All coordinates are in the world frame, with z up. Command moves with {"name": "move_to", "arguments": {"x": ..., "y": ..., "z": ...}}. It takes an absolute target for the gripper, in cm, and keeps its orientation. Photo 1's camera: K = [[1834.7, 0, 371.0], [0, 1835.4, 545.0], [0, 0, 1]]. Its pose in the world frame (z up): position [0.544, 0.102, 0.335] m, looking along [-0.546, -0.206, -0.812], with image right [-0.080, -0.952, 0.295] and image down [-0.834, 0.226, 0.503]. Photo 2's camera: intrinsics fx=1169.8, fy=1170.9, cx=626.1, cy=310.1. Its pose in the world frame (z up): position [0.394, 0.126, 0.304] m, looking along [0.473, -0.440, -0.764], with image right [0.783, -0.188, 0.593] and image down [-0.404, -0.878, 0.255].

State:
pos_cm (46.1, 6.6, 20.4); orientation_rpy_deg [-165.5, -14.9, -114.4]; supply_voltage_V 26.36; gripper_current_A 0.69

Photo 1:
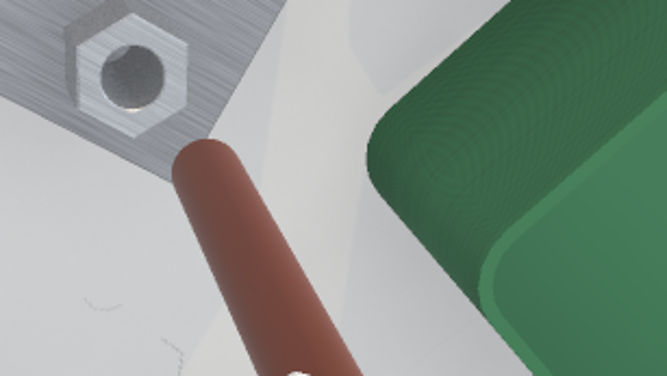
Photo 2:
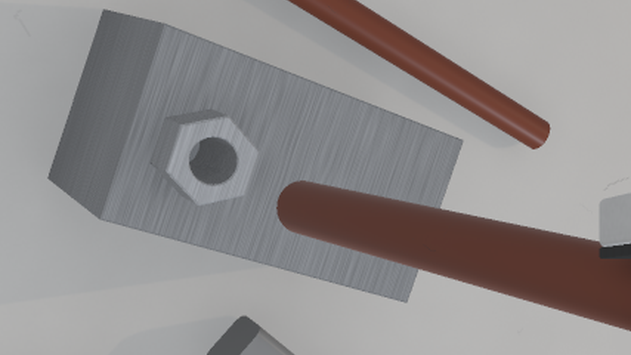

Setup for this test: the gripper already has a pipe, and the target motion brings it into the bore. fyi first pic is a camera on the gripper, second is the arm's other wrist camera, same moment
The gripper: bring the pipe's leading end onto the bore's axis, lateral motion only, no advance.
{"name": "move_to", "arguments": {"x": 46.0, "y": 6.7, "z": 20.4}}
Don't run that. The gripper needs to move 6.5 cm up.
{"name": "move_to", "arguments": {"x": 46.1, "y": 6.6, "z": 26.9}}
